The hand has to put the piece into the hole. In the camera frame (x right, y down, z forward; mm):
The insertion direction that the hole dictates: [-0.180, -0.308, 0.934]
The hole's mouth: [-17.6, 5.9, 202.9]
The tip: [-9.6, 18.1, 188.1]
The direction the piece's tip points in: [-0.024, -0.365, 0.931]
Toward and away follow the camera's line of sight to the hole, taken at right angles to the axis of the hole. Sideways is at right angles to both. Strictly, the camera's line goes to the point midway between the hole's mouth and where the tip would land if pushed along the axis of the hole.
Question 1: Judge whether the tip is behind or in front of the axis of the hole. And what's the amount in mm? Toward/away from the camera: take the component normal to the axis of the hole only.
7.9 mm behind
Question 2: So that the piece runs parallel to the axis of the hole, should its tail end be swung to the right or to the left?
right
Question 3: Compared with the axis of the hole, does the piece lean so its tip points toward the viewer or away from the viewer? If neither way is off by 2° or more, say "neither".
neither
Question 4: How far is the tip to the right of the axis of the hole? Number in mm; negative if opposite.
+2.7
